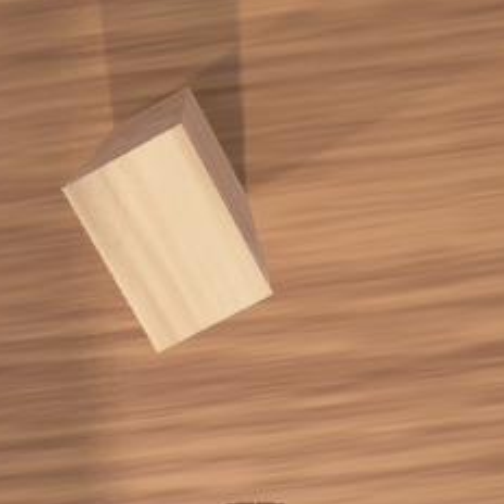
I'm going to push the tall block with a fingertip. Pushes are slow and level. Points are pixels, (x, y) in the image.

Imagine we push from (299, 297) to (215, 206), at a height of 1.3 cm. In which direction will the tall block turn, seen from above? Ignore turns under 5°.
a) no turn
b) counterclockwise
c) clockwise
a
